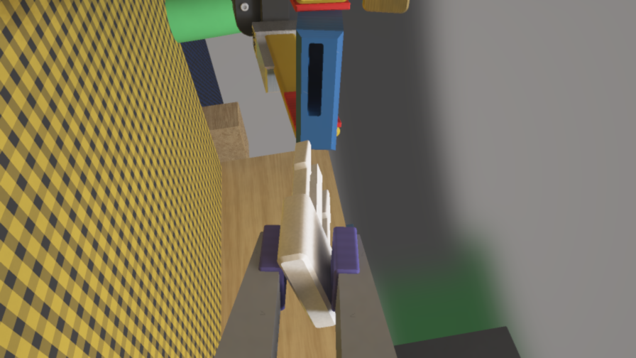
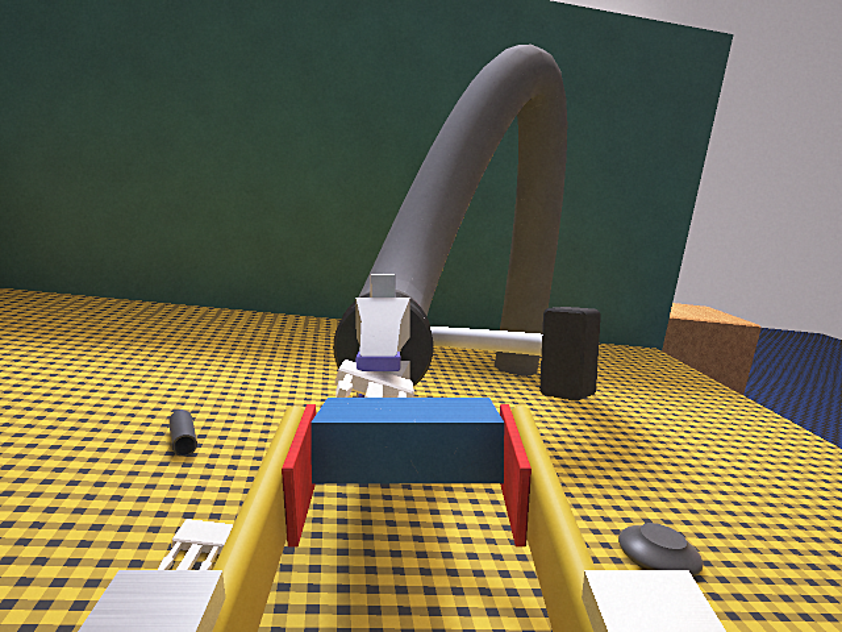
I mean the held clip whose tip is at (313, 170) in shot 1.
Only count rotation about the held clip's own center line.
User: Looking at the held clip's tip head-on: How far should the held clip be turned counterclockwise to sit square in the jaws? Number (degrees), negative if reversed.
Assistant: 18
